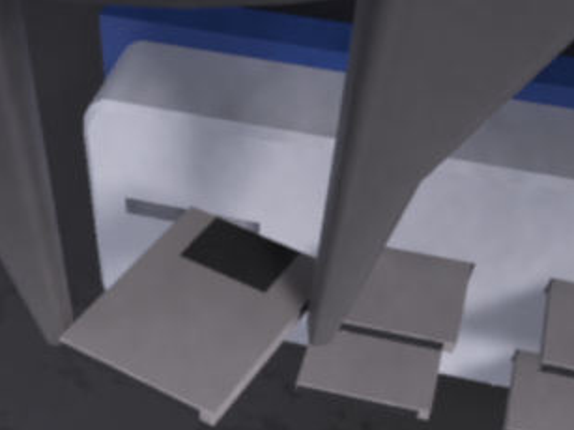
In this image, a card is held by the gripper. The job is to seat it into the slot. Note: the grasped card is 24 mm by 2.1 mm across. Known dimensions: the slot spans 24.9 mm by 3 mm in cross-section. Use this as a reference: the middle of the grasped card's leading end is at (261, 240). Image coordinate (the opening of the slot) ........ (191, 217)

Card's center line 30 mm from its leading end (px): (142, 371)
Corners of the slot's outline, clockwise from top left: (124, 197), (260, 222), (258, 238), (126, 212)
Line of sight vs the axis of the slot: 38°
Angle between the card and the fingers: 91°
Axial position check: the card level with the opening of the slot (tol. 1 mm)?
No
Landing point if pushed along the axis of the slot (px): (297, 147)
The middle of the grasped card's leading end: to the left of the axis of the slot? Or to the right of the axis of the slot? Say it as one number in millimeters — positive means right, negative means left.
11.6
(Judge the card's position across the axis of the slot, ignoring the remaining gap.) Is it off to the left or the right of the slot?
right
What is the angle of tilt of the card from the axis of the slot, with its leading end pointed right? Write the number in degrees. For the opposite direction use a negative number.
16
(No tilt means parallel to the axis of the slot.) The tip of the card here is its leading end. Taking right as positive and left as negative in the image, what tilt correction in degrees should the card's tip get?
-16°
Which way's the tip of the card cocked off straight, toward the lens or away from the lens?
Toward
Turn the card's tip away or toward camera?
away
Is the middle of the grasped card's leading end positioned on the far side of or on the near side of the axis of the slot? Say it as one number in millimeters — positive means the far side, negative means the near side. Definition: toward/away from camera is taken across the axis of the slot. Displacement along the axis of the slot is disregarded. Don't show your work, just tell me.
-20.3
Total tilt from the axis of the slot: 17°
